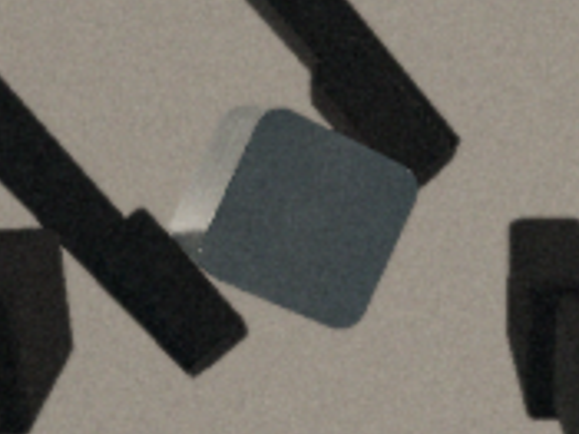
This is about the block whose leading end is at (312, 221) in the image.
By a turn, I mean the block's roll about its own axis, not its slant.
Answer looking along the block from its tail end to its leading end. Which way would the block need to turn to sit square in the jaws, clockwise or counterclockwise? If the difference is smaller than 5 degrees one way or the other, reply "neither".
Counterclockwise
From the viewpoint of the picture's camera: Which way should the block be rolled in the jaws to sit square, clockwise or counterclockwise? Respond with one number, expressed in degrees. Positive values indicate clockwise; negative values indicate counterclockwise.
26
